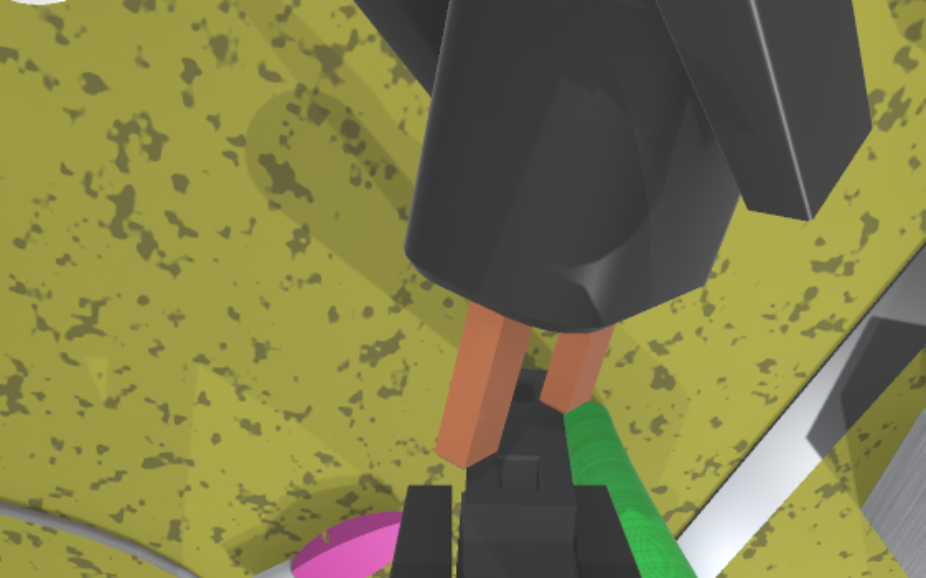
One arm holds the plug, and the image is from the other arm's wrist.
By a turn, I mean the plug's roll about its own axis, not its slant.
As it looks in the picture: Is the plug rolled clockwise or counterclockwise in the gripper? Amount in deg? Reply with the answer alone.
15 deg counterclockwise
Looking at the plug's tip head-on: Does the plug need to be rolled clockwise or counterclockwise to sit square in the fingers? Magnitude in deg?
15 deg counterclockwise
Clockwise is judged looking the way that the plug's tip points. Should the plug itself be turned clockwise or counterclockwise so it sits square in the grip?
clockwise
